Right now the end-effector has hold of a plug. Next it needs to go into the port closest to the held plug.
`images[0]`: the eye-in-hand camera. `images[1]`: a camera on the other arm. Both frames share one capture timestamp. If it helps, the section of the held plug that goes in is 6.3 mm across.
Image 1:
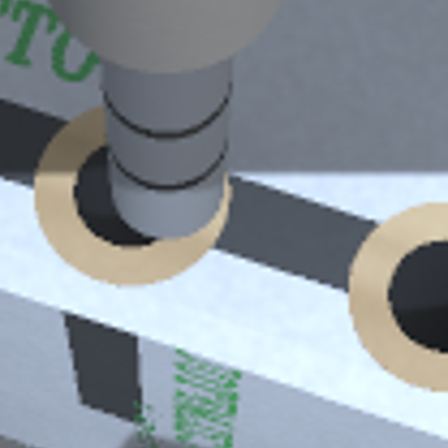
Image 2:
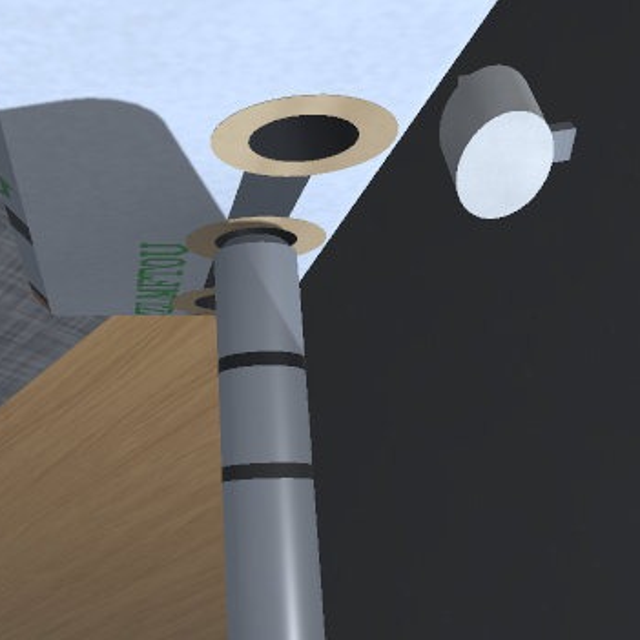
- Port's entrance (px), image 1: (131, 192)
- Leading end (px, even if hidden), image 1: (168, 191)
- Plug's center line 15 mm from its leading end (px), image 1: (167, 89)
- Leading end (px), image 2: (254, 243)
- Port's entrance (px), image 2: (255, 240)
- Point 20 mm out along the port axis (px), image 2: (270, 506)
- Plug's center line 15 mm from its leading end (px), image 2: (265, 444)
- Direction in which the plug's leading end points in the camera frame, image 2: [-0.02, -0.93, 0.36]
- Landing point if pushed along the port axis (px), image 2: (254, 232)
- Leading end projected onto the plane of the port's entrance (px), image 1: (168, 196)

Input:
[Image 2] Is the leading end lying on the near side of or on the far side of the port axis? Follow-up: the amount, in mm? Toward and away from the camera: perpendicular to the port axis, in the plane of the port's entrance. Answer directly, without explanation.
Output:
2 mm to the near side

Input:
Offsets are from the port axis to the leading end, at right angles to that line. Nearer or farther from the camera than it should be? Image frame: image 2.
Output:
nearer

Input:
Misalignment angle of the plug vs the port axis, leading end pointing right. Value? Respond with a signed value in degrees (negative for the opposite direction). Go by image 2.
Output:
0

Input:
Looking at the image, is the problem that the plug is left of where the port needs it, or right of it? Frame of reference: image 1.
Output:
It's right of it.
